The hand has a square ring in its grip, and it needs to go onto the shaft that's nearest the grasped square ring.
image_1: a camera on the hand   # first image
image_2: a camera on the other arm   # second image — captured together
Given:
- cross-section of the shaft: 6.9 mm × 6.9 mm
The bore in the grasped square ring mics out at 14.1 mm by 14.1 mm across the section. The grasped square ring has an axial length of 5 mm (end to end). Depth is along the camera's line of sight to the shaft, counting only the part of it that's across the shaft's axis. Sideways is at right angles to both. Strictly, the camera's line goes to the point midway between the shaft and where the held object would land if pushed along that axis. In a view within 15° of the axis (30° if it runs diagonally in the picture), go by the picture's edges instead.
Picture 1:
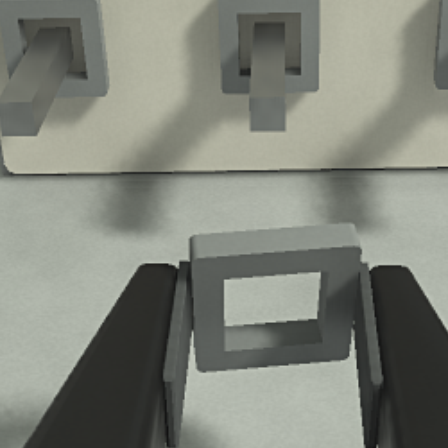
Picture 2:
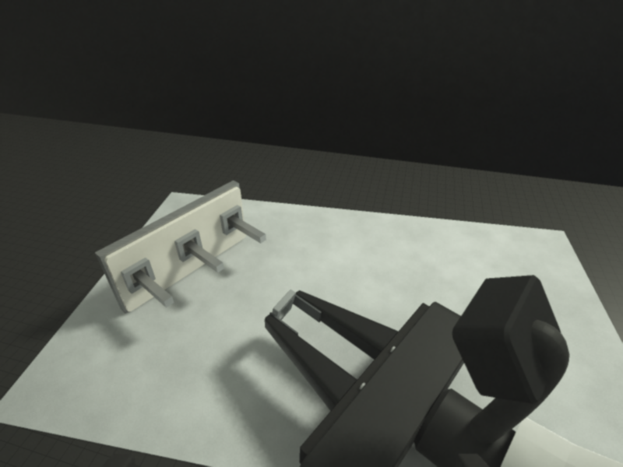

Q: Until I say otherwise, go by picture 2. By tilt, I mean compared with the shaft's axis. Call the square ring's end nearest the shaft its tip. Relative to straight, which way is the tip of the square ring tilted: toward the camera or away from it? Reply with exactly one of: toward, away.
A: toward
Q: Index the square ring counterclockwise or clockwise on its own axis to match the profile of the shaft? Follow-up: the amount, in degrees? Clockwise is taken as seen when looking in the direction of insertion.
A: 1 degree counterclockwise
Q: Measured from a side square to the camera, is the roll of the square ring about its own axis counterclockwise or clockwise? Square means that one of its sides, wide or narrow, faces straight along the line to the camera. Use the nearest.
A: Clockwise
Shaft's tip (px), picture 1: (267, 114)
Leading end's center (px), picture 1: (270, 287)
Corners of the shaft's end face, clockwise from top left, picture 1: (249, 97), (285, 96), (285, 131), (250, 132)
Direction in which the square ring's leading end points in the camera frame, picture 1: [-0.12, -0.76, 0.64]
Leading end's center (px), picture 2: (279, 306)
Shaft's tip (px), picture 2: (220, 267)
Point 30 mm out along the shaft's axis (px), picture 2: (244, 285)
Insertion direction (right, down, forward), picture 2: [-0.75, -0.41, 0.52]
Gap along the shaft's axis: 67.2 mm
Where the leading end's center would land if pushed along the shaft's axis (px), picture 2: (221, 265)
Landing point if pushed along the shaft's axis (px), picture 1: (273, 106)
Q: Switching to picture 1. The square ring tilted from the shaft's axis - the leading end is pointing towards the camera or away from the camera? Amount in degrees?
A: 13 degrees towards
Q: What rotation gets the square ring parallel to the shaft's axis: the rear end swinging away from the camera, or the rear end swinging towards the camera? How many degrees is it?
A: 13 degrees towards
